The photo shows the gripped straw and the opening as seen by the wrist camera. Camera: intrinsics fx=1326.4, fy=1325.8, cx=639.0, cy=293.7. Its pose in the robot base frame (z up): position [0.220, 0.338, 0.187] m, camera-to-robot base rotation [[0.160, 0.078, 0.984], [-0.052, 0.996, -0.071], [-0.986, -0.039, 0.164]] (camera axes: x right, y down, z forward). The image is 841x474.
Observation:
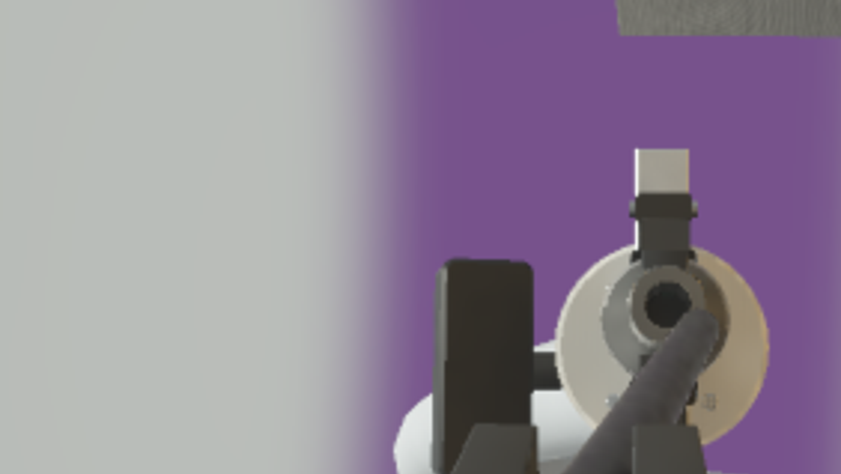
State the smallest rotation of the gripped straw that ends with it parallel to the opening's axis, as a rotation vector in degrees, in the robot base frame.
[-2, -6, 10]
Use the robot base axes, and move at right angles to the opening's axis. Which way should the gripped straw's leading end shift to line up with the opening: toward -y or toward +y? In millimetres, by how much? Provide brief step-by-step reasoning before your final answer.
Move to the right ≈ -5.7 mm, along [0.15, -0.05, -0.99]
Move toward the bottom of the picture ≈ -5.8 mm, along [0.01, 1.00, -0.05]
y: -5.7 × -0.05 + -5.8 × 1.0 = -5.5 mm
Answer: 5.5 mm -y
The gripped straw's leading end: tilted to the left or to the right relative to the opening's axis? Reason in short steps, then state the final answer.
Leading end at (698, 330)
50 mm back along its center line: (671, 373)
If it were straight, that would be at (709, 315)
The difference has a component of 38.1 px to the left
At about 6.53 px/mm, that's 38.1 / 6.53 = 5.8 mm
Its tail end leans asin(5.8 / 50) = 7° that way, so its leading end points to the right
Answer: Right
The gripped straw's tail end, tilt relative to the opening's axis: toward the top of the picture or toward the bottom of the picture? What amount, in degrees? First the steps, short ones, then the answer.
Leading end at (698, 330)
50 mm back along its center line: (671, 373)
If it were straight, that would be at (709, 315)
The difference has a component of 58.0 px toward the bottom of the picture
At about 6.52 px/mm, that's 58.0 / 6.52 = 8.9 mm
Its tail end leans asin(8.9 / 50) = 10° that way, so its leading end points toward the top of the picture
Answer: 10° down
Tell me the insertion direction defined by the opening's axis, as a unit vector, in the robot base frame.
[0.99, 0.00, 0.15]
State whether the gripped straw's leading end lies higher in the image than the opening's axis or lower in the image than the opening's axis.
Lower
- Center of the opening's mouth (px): (667, 304)
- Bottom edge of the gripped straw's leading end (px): (698, 350)
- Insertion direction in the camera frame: [0.01, 0.07, 1.00]
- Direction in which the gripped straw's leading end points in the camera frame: [0.13, -0.11, 0.99]
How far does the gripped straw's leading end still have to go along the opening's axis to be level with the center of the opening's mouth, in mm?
Hard to tell when looking along the axis: about 8 to 36 mm. A side view would help.
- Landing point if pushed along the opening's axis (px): (695, 333)
